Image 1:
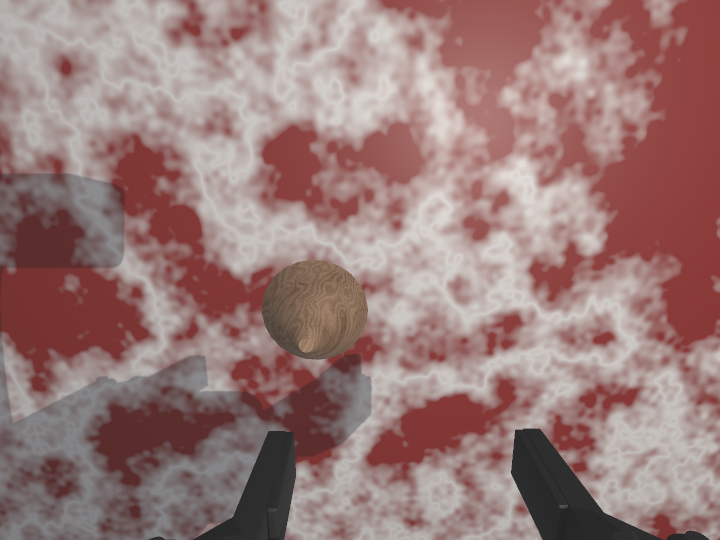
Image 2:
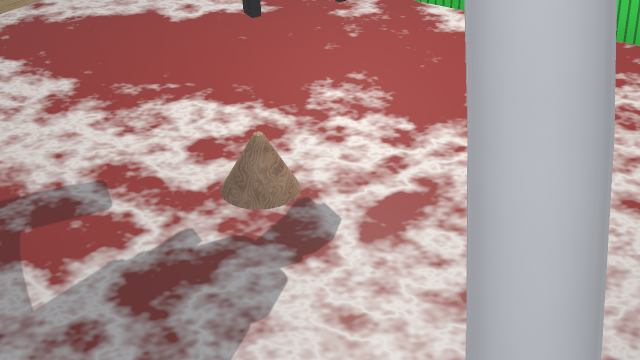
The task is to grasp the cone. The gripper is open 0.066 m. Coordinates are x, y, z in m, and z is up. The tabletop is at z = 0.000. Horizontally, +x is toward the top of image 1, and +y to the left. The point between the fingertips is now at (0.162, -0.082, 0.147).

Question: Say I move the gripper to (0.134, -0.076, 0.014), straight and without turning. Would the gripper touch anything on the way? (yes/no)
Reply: yes
